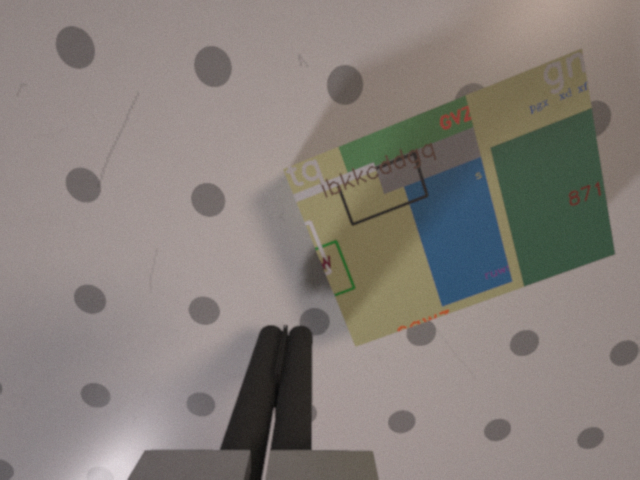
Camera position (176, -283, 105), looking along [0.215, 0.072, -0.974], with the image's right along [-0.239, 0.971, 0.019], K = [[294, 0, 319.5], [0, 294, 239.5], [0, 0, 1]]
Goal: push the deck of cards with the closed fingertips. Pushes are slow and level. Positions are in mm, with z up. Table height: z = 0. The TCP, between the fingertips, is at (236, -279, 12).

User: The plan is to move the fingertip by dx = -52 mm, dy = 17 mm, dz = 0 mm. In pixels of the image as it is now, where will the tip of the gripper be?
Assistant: (371, 213)

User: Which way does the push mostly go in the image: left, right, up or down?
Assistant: up

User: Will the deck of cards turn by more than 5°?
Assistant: Yes

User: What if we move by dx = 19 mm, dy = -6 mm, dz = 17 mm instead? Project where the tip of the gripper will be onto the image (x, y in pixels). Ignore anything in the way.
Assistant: (249, 423)
